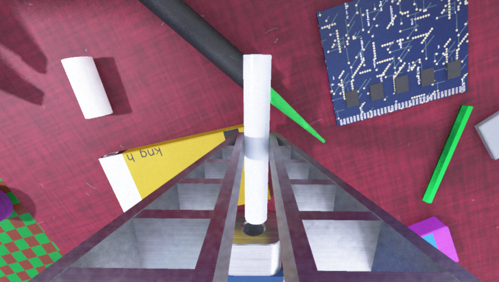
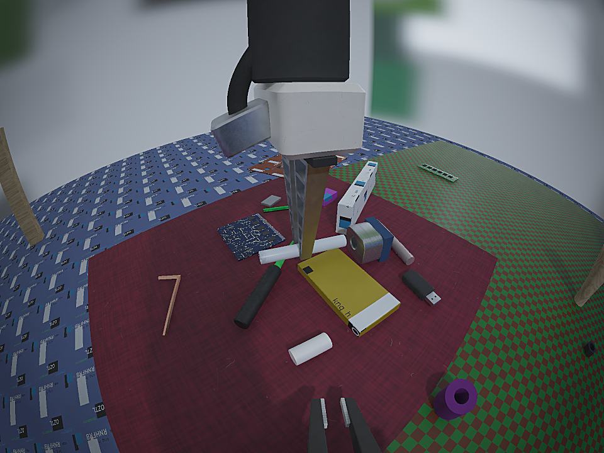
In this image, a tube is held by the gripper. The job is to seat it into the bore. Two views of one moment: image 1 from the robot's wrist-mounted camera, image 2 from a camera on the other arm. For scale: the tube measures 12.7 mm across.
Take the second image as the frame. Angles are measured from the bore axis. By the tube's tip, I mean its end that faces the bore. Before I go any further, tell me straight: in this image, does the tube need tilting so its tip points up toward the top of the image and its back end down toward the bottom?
Yes
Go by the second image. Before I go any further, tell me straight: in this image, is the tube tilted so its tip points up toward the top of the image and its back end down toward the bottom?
No
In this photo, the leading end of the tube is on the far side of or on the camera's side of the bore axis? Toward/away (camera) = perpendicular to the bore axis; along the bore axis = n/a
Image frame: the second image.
camera's side
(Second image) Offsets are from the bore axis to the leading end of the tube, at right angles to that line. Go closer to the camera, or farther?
Farther.
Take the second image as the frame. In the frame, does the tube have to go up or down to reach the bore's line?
It has to go down in the frame.
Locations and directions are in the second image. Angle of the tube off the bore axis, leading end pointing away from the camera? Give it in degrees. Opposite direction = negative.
+1
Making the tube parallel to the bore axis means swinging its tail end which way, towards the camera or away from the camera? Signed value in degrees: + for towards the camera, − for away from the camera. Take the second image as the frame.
-1
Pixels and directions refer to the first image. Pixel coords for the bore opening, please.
(253, 227)
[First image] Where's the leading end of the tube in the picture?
(256, 217)
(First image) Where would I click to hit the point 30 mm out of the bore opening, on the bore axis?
(253, 184)
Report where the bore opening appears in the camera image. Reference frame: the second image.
(353, 242)
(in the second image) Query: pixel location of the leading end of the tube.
(343, 240)
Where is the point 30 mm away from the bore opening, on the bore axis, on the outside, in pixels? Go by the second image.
(328, 249)
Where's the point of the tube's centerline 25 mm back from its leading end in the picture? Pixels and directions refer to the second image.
(321, 245)
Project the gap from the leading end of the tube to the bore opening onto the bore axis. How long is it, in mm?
11.7 mm
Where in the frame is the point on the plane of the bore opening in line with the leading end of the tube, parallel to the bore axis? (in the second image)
(353, 237)
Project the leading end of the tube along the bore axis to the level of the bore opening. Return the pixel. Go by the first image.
(255, 233)
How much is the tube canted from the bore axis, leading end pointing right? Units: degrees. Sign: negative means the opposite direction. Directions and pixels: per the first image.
0
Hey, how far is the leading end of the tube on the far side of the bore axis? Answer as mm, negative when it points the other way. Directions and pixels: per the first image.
-5.6
